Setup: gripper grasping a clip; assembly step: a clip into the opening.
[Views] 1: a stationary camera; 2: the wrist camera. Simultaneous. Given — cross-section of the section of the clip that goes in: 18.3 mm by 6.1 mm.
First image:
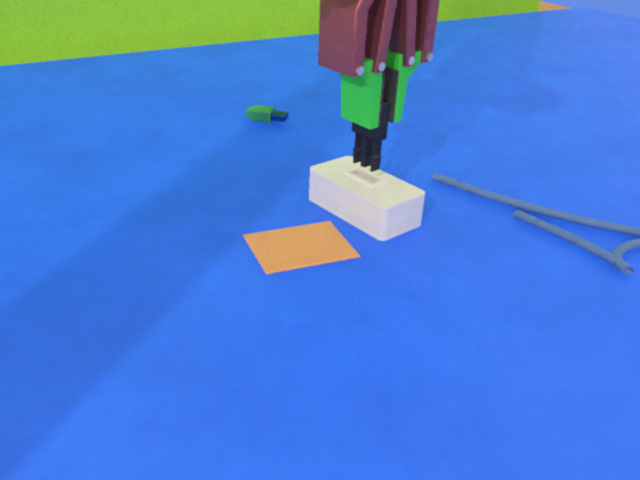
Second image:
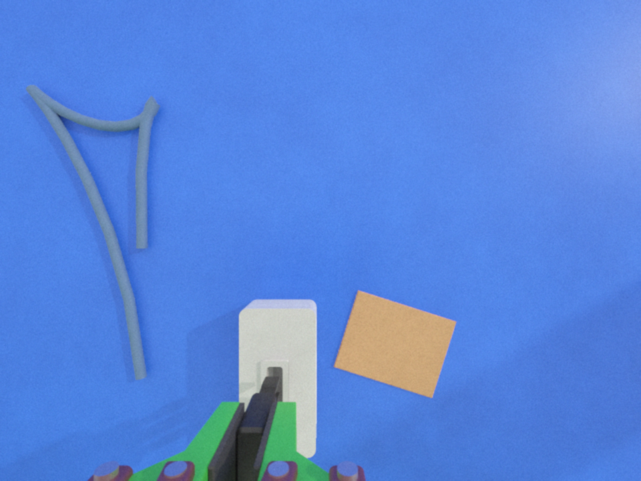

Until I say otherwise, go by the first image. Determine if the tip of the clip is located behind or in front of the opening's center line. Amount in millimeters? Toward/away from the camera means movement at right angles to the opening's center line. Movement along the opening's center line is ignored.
0 mm
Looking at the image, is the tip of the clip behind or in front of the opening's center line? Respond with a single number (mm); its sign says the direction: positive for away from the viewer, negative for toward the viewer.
0
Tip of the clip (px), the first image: [366, 166]
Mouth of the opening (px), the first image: [365, 176]
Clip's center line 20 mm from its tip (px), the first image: [368, 133]
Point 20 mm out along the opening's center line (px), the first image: [367, 144]
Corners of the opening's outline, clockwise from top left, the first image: [349, 171], [358, 169], [381, 180], [372, 183]
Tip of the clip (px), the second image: [272, 396]
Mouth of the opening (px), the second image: [274, 388]
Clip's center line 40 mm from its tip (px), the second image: [251, 464]
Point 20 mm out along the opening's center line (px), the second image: [266, 414]
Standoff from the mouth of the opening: 6 mm
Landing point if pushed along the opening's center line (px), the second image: [274, 388]
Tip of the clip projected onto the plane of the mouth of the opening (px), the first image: [365, 176]
